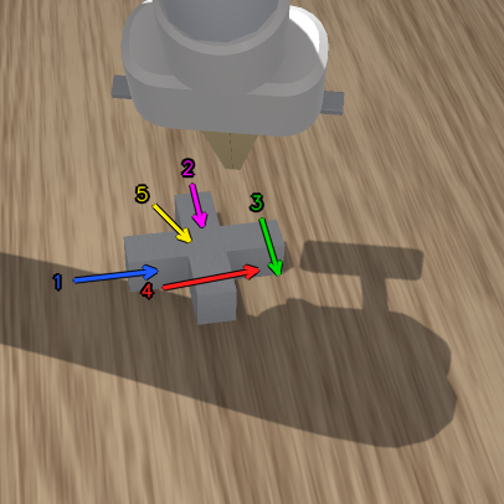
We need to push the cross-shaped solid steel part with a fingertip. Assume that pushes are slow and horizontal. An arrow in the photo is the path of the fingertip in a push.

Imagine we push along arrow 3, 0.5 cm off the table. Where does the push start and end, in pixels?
From (261, 219) to (278, 273)

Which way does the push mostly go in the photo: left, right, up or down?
down

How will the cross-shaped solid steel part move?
It slides, and turns clockwise by about 35° (seen from above).
